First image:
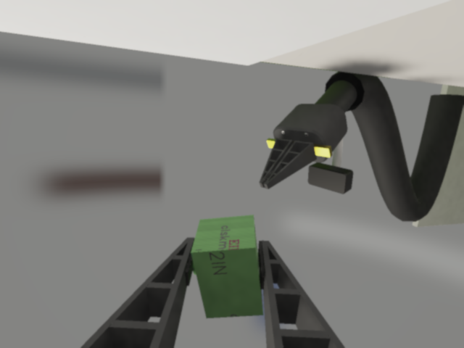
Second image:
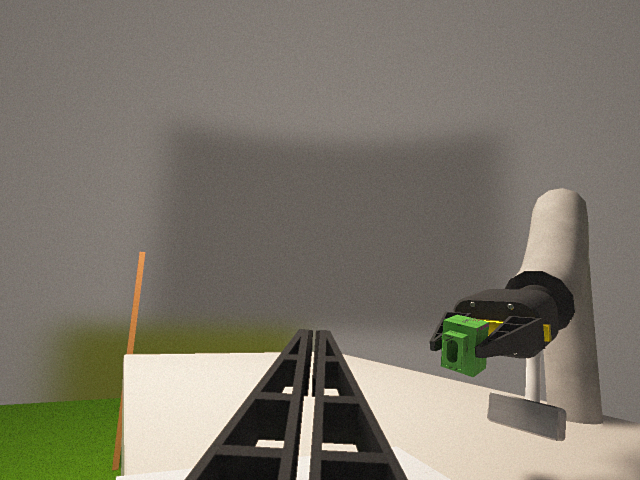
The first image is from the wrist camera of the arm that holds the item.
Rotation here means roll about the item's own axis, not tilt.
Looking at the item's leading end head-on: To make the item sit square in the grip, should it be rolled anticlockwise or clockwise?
Anticlockwise
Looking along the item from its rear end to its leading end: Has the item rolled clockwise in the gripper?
No
